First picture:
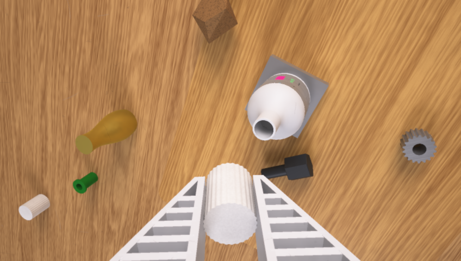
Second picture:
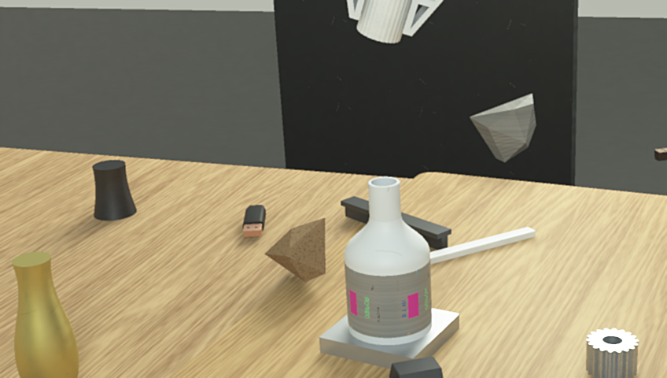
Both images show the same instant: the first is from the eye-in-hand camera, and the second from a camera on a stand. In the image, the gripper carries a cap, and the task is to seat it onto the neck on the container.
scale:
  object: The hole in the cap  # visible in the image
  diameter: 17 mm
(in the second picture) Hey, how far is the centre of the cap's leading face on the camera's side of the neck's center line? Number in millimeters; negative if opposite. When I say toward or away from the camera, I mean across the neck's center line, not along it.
-0.7
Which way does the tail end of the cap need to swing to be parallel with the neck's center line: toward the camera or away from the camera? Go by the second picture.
away
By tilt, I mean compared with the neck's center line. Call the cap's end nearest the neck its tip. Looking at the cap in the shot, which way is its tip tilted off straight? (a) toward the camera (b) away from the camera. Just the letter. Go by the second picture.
b
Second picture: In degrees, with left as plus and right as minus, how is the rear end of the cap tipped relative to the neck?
-18°
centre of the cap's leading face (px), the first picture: [229, 182]
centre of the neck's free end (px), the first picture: [263, 129]
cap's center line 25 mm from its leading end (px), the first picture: [230, 217]
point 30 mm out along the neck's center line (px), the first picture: [252, 146]
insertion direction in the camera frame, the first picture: [0.31, -0.35, 0.88]
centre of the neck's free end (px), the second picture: [383, 181]
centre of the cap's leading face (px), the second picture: [378, 33]
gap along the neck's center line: 75.2 mm
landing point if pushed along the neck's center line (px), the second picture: [384, 181]
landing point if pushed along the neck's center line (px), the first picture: [264, 128]
